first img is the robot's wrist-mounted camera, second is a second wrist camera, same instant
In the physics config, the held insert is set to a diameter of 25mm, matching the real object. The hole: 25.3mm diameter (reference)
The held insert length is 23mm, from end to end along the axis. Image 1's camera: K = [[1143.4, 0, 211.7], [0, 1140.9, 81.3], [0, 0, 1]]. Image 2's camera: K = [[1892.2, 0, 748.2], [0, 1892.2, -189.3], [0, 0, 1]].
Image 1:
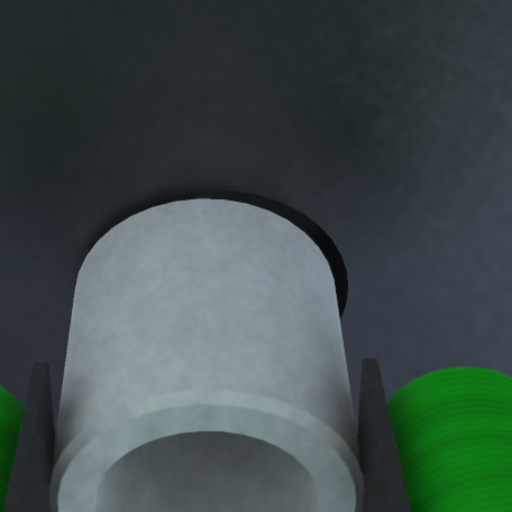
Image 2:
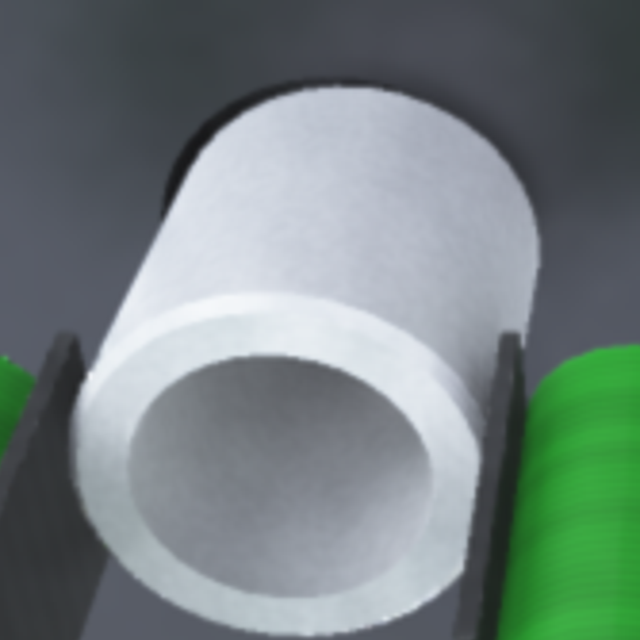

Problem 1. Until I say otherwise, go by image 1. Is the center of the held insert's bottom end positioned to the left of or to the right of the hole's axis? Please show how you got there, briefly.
Leading end at x=205, y=301, hole at x=217, y=293
Gap along the axis ≈ 1.0 mm
Pushed straight in, it lands at x=205, y=293
Its miss has a component of 12.6 px to the left
Scale that way ≈ 10.34 px/mm
Offset = 12.6 / 10.34 = 1.2 mm
Answer: left
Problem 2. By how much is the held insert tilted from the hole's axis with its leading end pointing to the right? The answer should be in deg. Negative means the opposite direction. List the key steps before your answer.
Leading end at x=205, y=301
20 mm back along its center line: x=206, y=472
If it were straight, that would be at x=206, y=472
The difference has a component of 0.0 px to the left
At about 12.32 px/mm, that's 0.0 / 12.32 = 0.0 mm
Its tail end leans asin(0.0 / 20) = 0° that way
Answer: 0
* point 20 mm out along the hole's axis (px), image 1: x=221, y=462
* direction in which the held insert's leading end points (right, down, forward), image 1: [-0.01, -0.54, 0.84]
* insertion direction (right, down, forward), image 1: [-0.01, -0.54, 0.84]
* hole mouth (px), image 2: x=343, y=235
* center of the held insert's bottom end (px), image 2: x=358, y=244
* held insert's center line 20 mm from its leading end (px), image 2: x=293, y=441
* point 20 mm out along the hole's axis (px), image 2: x=277, y=429
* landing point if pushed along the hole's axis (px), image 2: x=361, y=235
